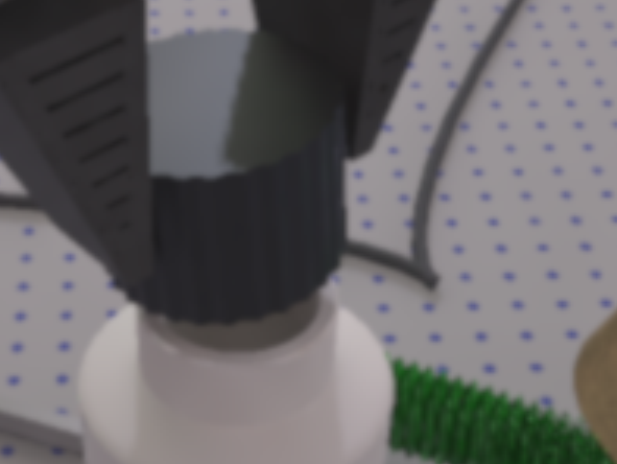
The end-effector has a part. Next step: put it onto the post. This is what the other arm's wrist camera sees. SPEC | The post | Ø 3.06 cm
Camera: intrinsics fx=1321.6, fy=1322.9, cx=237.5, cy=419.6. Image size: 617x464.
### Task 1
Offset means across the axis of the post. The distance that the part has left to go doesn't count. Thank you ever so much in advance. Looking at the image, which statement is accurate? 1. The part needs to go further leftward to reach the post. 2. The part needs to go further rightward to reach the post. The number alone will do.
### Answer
2
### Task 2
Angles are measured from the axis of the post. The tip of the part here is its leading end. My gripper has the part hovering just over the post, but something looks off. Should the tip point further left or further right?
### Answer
Further left.
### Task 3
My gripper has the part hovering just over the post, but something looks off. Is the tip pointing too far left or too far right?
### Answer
Too far right.
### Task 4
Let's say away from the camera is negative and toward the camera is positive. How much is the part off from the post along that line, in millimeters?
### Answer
-2.7 mm
